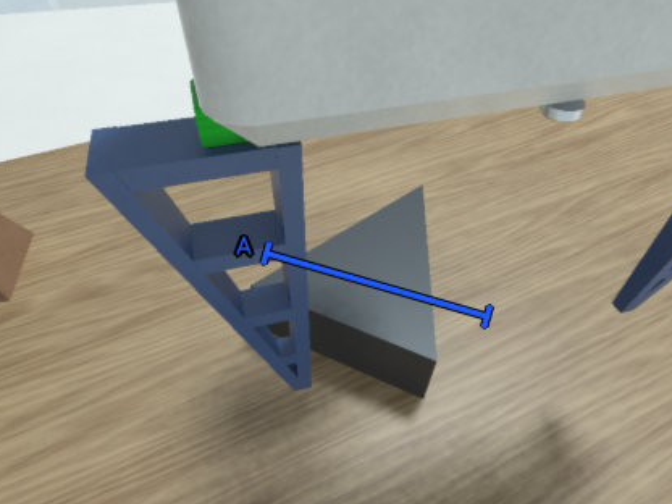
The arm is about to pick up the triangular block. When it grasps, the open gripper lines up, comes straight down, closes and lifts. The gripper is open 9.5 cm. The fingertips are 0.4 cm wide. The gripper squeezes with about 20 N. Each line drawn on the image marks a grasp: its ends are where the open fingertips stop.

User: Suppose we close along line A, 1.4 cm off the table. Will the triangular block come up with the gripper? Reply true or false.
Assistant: true
